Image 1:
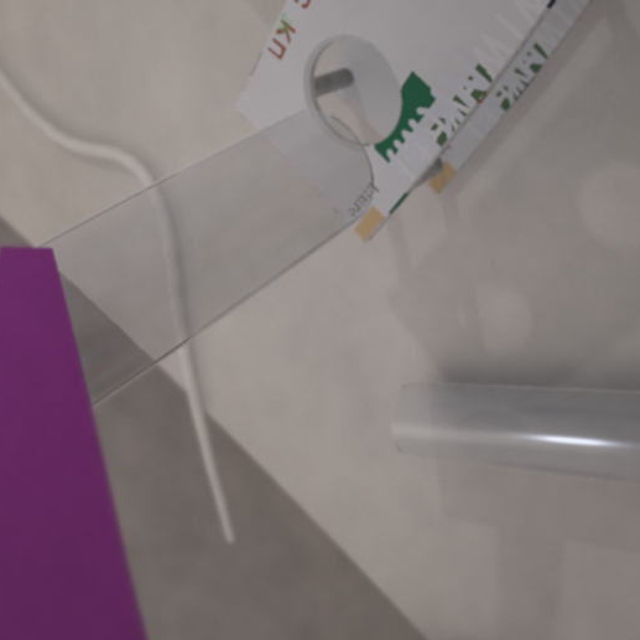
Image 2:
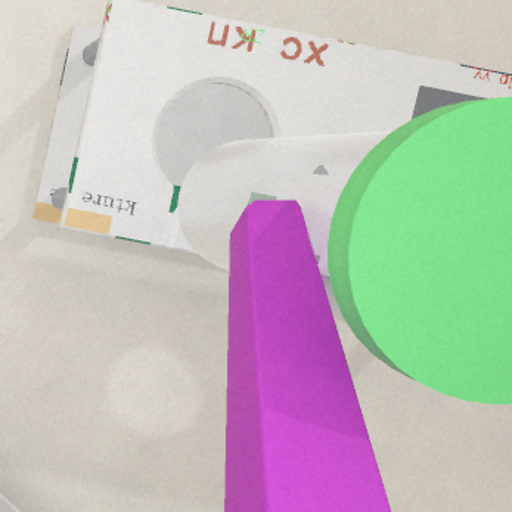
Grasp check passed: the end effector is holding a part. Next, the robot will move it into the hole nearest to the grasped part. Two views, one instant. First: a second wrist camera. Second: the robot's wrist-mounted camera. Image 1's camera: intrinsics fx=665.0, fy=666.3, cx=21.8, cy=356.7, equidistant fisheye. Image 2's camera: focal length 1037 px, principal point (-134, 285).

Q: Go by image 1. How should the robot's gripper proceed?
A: Tilt the part's back end 4° toward the top of the picture and 3° nearer to the camera, pivoting on its tip. Shift the part 1.02 cm toward the top of the picture and 0.45 cm further from the camera. Then guide it straight in.
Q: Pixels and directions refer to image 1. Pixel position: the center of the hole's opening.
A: (351, 93)
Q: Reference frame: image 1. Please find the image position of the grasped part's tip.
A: (324, 167)
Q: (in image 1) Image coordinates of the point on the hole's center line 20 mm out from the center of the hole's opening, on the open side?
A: (293, 115)
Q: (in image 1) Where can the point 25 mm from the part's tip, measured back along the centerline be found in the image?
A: (227, 226)
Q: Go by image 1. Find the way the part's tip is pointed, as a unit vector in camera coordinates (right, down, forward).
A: [0.81, -0.50, 0.30]
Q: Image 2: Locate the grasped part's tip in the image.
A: (242, 205)
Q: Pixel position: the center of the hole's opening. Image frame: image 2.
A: (216, 142)
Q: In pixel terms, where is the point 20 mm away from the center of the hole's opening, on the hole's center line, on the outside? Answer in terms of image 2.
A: (255, 138)
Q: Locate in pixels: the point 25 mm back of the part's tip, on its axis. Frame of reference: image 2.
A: (289, 213)
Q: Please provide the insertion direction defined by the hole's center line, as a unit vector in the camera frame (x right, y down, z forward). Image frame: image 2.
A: [0.02, -0.11, 0.99]
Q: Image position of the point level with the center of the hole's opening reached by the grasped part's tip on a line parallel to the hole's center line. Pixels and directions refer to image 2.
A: (198, 201)
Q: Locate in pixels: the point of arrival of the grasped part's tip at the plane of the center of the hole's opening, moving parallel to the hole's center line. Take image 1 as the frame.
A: (390, 135)
